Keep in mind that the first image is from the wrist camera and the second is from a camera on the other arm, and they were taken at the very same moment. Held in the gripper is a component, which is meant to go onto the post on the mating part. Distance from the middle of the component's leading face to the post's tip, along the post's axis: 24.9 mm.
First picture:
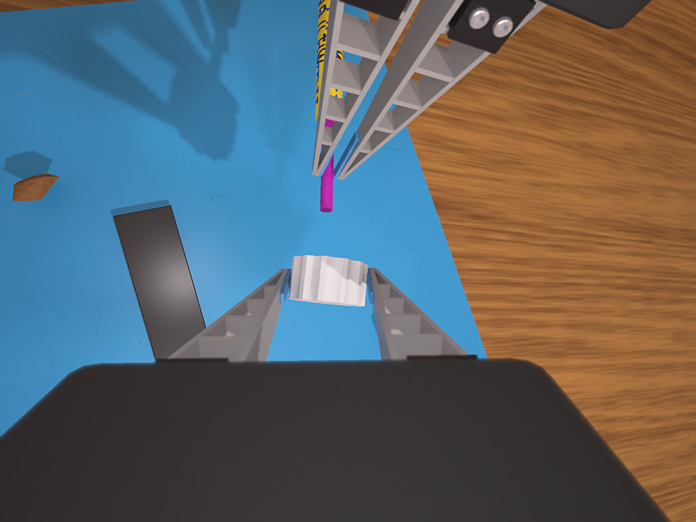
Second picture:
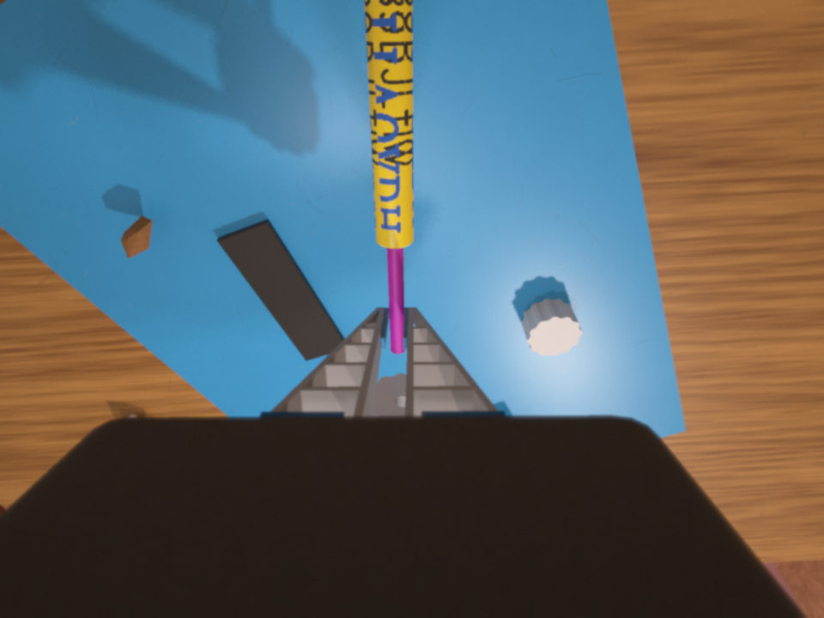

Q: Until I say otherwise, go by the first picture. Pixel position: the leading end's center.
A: (330, 262)

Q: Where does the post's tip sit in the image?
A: (326, 210)

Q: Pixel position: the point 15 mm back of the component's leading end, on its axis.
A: (326, 296)

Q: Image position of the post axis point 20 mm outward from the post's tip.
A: (325, 252)

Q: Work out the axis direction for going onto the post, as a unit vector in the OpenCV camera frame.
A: [0.01, -0.98, 0.22]

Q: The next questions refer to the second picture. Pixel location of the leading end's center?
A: (402, 401)

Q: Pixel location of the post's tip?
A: (397, 349)

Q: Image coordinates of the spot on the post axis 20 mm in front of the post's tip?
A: (398, 387)

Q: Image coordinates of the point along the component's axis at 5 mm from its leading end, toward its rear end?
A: (402, 409)

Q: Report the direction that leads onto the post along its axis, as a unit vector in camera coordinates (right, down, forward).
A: [-0.01, -0.85, -0.53]

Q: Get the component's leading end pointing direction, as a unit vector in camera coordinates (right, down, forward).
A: [0.04, -0.79, -0.62]

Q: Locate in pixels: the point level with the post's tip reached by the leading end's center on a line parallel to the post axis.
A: (401, 354)

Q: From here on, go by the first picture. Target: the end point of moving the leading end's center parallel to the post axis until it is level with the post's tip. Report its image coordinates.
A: (331, 208)

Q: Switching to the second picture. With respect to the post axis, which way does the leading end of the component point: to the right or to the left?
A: right

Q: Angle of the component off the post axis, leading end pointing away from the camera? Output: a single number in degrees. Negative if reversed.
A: -6

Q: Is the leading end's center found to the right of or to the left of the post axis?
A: right

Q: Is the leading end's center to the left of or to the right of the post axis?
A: right

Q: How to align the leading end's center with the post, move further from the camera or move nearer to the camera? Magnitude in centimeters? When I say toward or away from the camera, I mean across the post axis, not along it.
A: further, 0.31 cm

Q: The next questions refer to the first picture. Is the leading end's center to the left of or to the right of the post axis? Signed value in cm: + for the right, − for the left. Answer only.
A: 0.24

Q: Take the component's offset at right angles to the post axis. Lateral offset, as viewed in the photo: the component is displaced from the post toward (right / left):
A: Right
